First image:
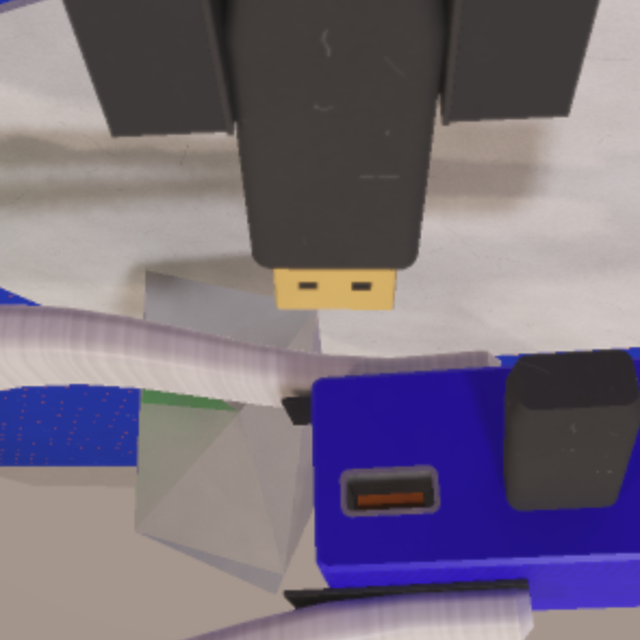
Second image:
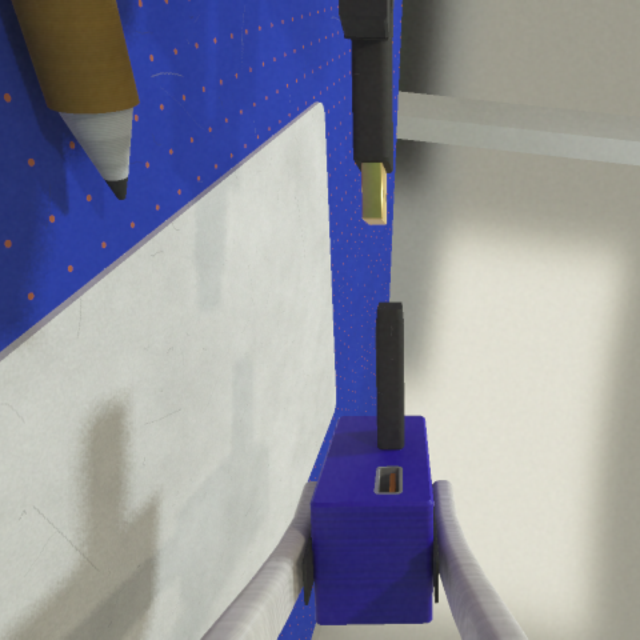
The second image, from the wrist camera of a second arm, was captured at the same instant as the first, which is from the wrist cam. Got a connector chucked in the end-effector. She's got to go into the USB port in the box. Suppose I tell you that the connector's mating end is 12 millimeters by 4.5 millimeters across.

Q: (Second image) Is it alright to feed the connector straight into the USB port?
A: Not yet. Tilt the connector's rear end 6.2 deg toward the viewer, pivoting on its tip. Roll it 2.3 deg anticlockwise, as seen from its rear end. Move the connector 2.4 mm to the right and 0.8 mm away from the viewer. Then slide it straight in.
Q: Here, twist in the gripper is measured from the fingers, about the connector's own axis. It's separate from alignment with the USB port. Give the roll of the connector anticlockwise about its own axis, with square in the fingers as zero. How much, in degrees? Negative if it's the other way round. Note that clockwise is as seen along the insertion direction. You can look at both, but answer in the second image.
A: -2.3
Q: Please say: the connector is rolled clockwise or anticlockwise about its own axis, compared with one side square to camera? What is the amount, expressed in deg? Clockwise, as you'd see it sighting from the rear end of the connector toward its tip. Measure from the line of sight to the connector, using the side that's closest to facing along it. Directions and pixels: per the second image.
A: clockwise, 5.5 deg
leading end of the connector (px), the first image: (334, 290)
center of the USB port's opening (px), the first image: (389, 490)
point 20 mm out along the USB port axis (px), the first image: (378, 447)
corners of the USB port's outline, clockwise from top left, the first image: (345, 475), (431, 470), (434, 507), (346, 511)
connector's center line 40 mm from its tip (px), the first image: (334, 58)
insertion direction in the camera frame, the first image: [0.16, 0.55, 0.82]
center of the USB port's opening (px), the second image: (389, 479)
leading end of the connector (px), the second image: (375, 222)
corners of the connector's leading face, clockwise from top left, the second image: (361, 219), (382, 219), (387, 224), (368, 224)
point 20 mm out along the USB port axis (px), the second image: (388, 405)
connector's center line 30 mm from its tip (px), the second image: (373, 83)
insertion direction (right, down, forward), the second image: [0.00, 0.98, 0.21]
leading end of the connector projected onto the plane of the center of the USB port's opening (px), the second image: (379, 481)
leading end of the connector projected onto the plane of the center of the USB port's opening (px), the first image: (382, 475)
